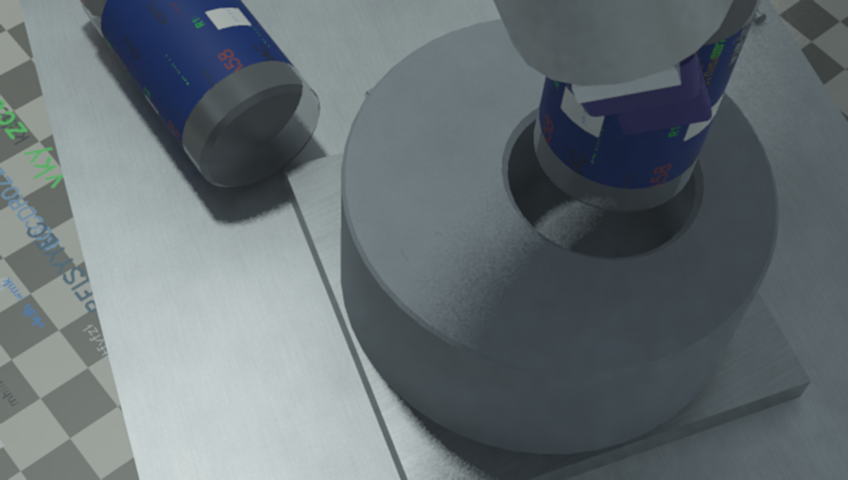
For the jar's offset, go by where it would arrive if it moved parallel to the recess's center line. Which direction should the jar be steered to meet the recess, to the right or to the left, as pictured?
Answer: It should be steered to the left.
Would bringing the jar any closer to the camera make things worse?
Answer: No
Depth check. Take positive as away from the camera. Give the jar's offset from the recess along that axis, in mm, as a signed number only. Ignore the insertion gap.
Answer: +0.9
